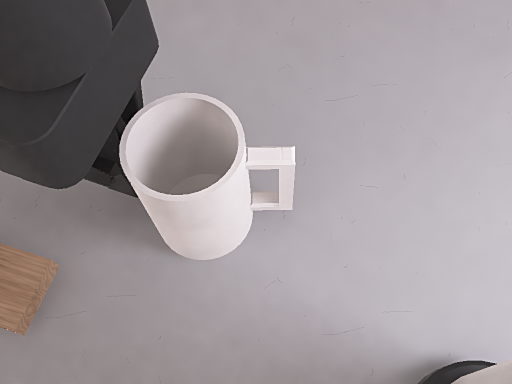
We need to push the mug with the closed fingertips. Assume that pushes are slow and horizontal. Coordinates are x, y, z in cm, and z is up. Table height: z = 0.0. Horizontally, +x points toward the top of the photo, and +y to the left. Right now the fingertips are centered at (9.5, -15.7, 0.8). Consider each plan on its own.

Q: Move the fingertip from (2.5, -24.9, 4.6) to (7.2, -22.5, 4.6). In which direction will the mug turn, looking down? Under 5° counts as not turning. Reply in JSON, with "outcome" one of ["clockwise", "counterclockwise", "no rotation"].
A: {"outcome": "counterclockwise"}

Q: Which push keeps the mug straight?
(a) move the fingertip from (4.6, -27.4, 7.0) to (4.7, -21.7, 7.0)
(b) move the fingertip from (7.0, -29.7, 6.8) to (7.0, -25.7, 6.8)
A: (b)

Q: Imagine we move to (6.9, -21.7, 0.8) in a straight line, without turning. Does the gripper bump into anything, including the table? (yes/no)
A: yes
